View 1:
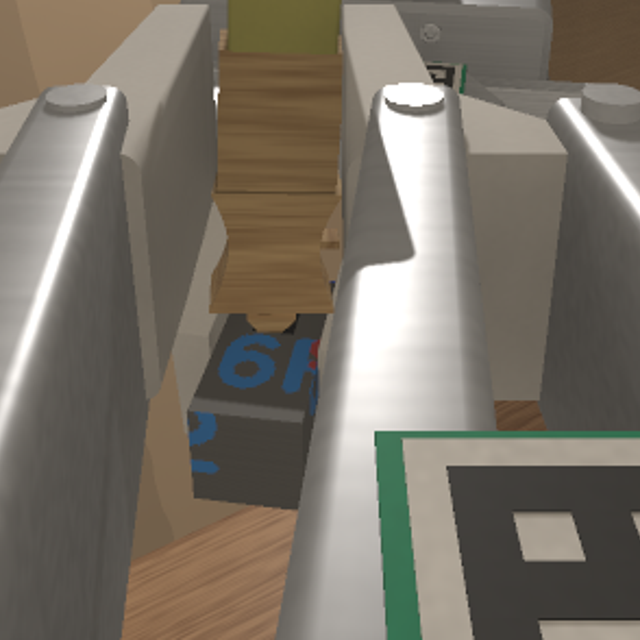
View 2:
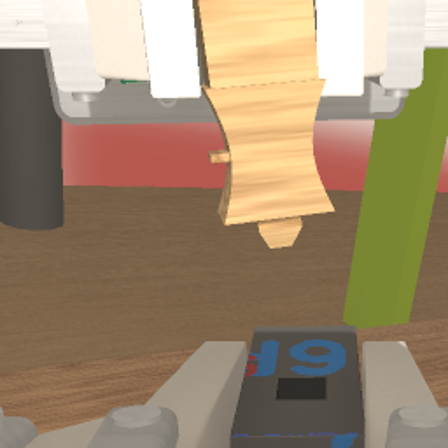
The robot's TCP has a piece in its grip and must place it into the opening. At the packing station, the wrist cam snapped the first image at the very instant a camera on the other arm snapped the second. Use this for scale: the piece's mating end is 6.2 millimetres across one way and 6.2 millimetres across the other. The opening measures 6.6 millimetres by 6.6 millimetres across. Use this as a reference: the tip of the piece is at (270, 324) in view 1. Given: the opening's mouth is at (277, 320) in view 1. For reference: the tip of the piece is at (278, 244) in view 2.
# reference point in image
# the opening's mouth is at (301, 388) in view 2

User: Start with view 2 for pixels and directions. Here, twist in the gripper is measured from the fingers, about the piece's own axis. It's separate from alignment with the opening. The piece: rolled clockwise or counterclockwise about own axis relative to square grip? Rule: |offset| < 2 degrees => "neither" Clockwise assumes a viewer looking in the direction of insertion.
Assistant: counterclockwise
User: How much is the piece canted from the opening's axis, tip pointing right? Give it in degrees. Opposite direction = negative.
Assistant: +4
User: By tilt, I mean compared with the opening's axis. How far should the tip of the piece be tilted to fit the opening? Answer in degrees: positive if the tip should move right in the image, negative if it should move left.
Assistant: -4°
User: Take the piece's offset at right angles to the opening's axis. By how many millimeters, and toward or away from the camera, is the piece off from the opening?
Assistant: 20.1 mm away from the camera.
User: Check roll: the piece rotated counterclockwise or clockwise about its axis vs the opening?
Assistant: counterclockwise
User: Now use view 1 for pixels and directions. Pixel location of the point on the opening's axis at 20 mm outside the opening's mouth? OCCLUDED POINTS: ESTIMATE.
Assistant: (273, 210)
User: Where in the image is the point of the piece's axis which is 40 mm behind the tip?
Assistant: (281, 37)
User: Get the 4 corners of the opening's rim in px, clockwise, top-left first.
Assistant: (261, 306), (301, 310), (293, 334), (252, 330)
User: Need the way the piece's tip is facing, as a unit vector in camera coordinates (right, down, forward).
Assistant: [-0.06, 0.92, 0.39]
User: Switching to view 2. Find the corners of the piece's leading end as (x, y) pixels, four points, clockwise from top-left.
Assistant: (266, 243), (287, 240), (291, 245), (270, 248)
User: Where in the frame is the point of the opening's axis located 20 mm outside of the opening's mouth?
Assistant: (296, 241)
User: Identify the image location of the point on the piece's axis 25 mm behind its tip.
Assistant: (258, 56)
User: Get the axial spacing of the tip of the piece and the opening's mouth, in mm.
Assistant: 14.0 mm
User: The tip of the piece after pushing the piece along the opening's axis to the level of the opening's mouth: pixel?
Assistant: (283, 331)
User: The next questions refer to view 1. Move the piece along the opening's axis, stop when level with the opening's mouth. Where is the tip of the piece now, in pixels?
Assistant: (272, 407)
